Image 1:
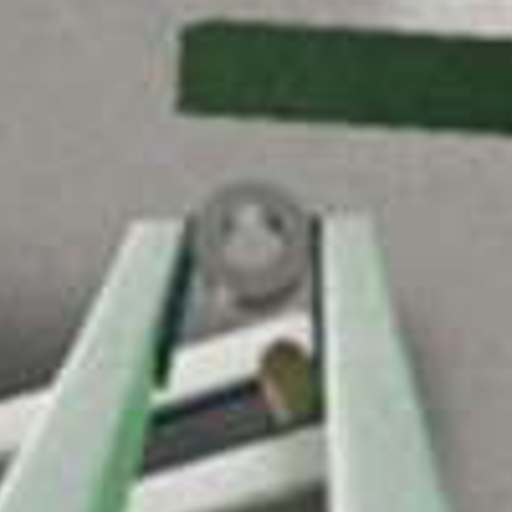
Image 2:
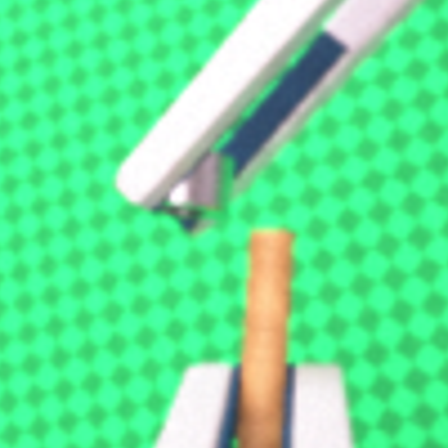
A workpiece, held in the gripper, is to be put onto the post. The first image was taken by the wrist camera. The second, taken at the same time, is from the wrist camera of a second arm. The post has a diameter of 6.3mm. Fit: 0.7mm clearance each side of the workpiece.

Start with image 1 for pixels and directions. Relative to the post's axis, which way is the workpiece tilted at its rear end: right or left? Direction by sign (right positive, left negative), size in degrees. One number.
+2

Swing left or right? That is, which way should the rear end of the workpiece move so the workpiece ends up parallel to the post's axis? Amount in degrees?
left, 2 deg

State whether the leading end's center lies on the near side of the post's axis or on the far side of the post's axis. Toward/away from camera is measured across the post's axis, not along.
far side

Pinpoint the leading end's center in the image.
[254, 255]

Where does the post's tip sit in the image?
[284, 364]

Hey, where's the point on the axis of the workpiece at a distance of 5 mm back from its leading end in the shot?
[252, 243]

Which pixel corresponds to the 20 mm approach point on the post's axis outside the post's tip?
[270, 322]

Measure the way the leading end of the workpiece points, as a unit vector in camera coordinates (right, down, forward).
[0.01, 0.47, 0.88]

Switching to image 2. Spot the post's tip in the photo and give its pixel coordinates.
[272, 233]

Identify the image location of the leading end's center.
[179, 211]

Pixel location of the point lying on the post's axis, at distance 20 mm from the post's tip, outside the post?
[280, 96]

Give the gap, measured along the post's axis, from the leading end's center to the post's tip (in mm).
2 mm

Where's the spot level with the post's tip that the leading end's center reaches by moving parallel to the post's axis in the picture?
[178, 227]

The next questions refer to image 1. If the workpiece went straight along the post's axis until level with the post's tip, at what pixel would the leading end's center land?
[255, 261]

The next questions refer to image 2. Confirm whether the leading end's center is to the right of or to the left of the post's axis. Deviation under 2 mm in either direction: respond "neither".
left

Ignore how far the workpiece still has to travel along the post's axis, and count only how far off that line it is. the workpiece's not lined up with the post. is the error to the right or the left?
to the left
